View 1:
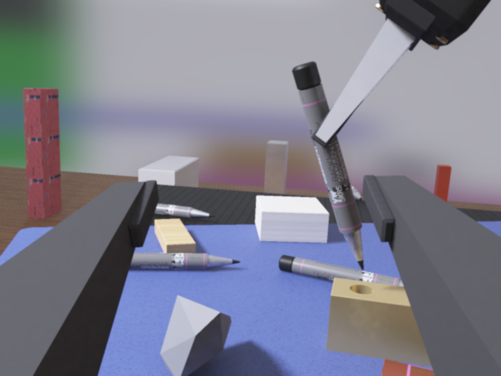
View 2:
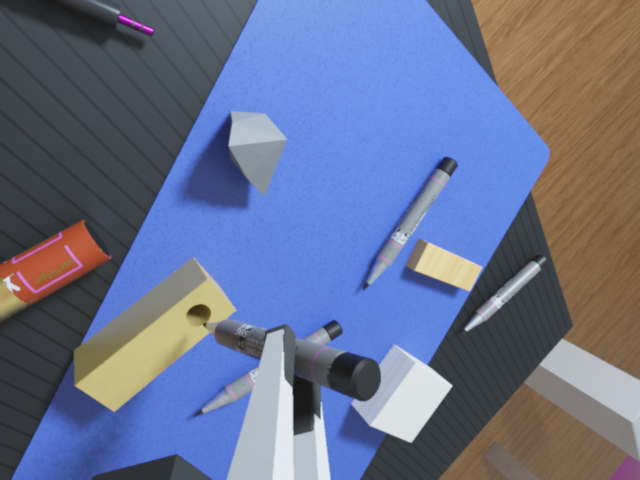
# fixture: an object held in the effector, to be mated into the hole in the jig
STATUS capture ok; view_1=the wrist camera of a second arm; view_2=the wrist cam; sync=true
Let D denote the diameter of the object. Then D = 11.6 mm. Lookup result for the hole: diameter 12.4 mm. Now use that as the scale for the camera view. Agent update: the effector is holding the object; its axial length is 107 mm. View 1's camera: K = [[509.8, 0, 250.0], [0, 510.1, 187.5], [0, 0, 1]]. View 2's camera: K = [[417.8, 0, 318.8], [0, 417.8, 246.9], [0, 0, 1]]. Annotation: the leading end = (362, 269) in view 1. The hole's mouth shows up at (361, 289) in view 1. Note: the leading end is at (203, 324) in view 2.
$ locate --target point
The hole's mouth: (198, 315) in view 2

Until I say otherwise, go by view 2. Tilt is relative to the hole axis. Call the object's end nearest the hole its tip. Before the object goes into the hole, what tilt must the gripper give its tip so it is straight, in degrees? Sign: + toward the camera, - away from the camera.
+14°
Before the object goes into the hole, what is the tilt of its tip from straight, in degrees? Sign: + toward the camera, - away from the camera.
-14°
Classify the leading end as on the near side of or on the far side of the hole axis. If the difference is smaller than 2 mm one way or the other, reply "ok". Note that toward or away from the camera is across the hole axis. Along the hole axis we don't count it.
ok
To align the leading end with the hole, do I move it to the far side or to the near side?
Far side
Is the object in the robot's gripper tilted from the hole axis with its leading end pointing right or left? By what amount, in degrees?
Left, 17°
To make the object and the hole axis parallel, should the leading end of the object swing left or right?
Right
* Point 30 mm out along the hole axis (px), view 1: (367, 233)
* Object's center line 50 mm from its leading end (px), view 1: (336, 180)
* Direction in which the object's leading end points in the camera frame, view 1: [0.31, 0.91, 0.26]
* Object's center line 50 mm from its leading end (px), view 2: (258, 343)
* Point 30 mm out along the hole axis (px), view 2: (215, 347)
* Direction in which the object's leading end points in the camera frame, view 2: [-0.63, 0.00, 0.78]
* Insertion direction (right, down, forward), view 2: [-0.48, -0.34, 0.81]
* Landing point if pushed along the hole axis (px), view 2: (198, 313)
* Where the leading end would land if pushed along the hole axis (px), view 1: (360, 290)
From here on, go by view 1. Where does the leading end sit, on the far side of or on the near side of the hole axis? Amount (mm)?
Near side, 1.1 mm
